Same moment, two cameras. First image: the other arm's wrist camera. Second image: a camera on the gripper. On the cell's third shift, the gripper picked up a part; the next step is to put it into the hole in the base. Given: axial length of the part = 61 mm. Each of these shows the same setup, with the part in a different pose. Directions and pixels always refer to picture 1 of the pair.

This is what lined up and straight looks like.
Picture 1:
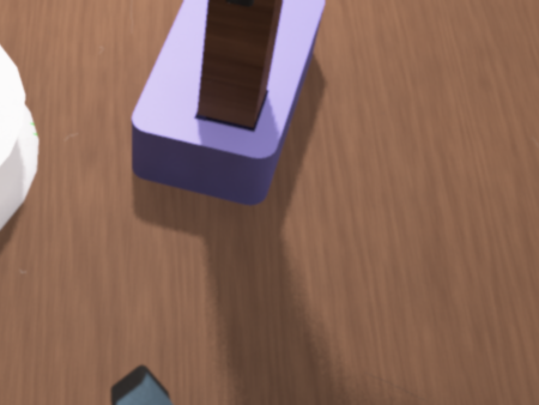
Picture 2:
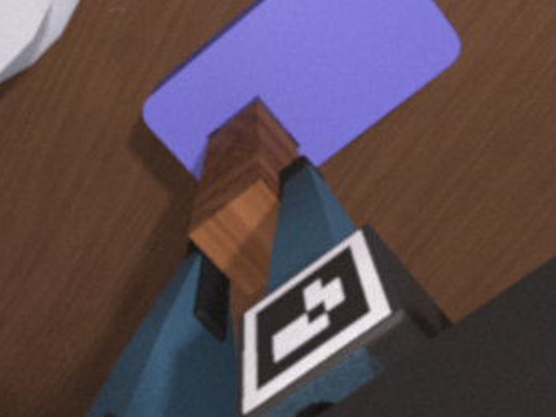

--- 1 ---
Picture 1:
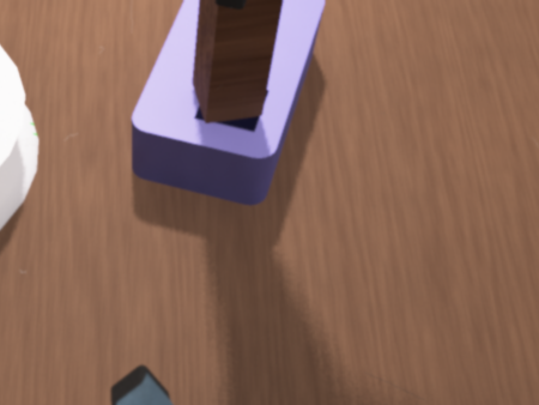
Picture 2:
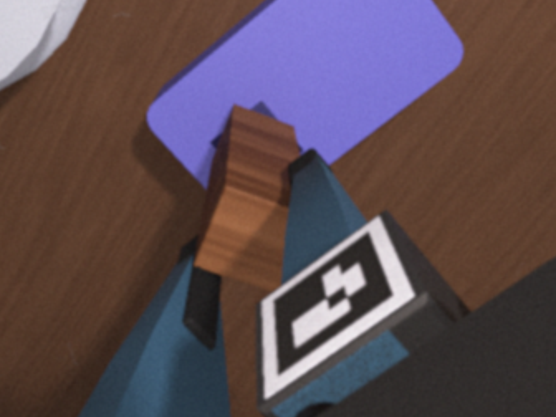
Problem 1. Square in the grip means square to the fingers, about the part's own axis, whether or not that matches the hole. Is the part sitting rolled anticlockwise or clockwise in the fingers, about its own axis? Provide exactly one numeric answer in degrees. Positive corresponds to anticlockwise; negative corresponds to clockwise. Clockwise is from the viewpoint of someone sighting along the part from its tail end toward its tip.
29
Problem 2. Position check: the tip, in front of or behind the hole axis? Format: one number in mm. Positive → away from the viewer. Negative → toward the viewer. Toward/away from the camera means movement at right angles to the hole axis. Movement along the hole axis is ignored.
0
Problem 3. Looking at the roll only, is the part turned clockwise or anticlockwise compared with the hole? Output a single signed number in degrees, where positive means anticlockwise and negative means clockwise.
29
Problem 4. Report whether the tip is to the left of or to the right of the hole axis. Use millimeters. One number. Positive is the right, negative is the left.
-2
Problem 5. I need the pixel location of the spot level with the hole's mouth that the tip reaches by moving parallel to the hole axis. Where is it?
(226, 103)

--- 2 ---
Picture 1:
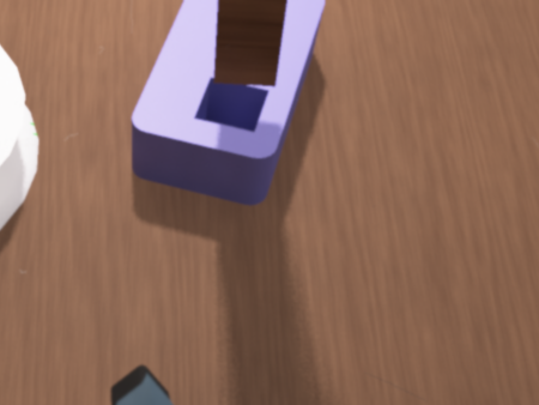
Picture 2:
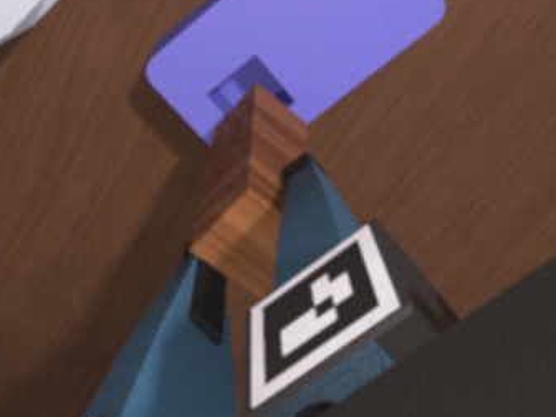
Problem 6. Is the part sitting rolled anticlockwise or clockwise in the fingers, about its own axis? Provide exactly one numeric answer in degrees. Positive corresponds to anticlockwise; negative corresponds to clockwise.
10
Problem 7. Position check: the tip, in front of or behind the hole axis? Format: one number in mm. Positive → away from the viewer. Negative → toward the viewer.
0
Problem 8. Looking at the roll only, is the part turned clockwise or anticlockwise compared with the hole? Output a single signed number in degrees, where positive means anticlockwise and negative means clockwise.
10
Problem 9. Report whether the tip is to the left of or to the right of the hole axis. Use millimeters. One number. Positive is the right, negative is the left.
3
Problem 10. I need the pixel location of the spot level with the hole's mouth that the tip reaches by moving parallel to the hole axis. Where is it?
(240, 106)

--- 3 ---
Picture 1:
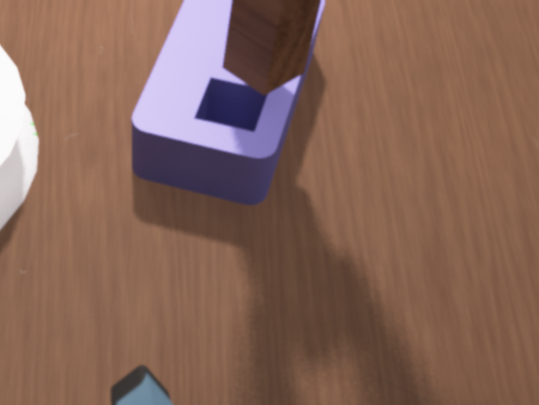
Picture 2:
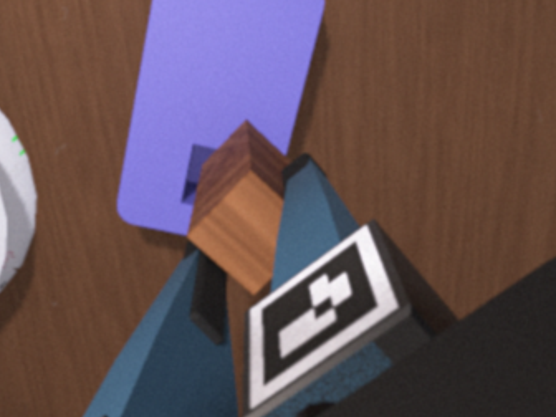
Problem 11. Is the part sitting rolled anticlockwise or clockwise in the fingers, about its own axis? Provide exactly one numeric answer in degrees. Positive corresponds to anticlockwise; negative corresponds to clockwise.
7
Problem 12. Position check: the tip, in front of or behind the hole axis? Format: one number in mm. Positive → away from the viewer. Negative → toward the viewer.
8
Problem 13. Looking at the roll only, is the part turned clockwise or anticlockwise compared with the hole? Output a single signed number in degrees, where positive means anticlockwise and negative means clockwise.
-31
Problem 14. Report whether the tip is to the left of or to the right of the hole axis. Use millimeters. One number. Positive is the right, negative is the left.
8
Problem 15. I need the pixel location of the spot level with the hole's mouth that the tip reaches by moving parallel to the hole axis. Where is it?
(260, 88)
